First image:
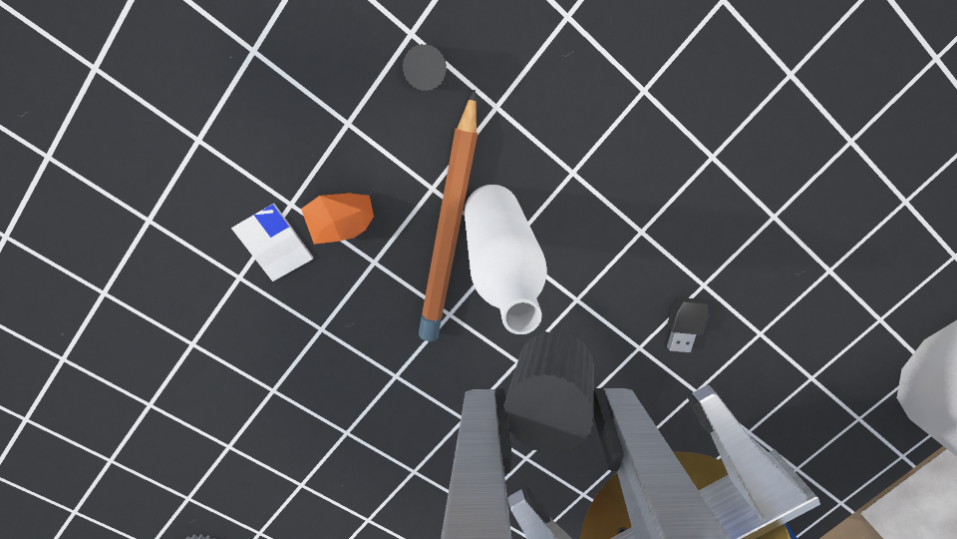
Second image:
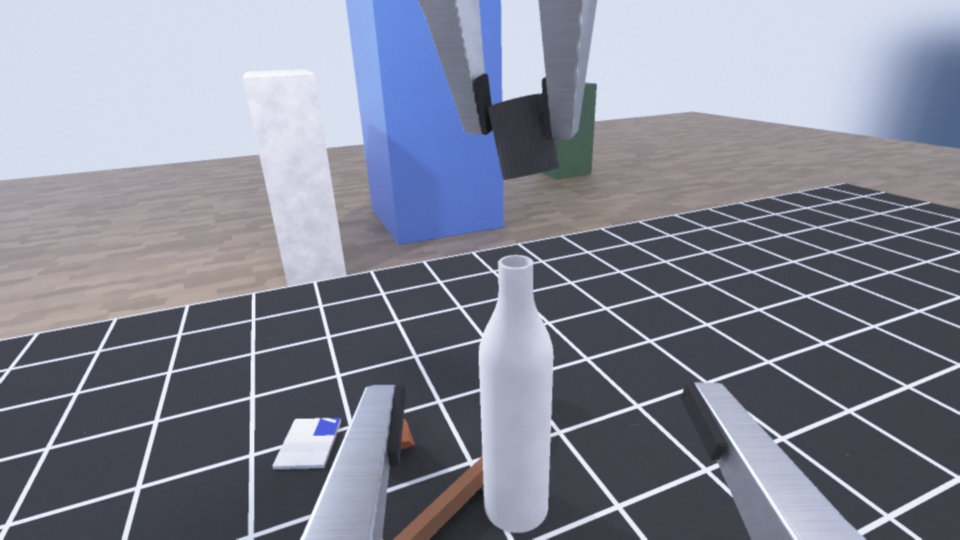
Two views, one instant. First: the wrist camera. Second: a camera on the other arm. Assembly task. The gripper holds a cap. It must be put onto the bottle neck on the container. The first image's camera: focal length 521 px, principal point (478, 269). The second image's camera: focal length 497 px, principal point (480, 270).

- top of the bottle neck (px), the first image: (522, 317)
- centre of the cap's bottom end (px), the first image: (555, 365)
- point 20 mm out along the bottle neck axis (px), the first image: (532, 353)
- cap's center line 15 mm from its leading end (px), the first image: (550, 397)
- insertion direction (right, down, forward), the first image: [-0.05, -0.37, 0.93]
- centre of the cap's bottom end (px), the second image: (530, 173)
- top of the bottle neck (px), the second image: (515, 261)
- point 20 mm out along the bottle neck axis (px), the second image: (515, 203)
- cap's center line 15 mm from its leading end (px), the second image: (521, 124)
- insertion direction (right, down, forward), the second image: [0.03, 0.91, 0.42]
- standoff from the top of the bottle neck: 29.2 mm
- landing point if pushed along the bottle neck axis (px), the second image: (529, 261)
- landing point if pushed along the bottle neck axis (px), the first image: (536, 309)
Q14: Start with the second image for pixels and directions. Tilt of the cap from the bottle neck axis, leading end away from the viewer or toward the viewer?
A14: toward
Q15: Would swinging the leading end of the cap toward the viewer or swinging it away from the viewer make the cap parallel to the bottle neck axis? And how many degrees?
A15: 11° away
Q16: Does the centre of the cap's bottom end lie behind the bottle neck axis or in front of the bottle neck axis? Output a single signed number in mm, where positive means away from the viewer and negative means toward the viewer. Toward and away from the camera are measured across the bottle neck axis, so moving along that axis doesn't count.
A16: 0.5
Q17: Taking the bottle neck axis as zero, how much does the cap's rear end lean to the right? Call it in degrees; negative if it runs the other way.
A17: -12
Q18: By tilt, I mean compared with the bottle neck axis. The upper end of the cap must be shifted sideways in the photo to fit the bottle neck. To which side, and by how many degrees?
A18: Right, 12°
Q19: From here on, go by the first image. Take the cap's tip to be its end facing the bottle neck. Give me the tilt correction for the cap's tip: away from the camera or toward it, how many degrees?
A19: Toward the camera, 10°
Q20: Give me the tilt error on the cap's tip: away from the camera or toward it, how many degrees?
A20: Away from the camera, 10°
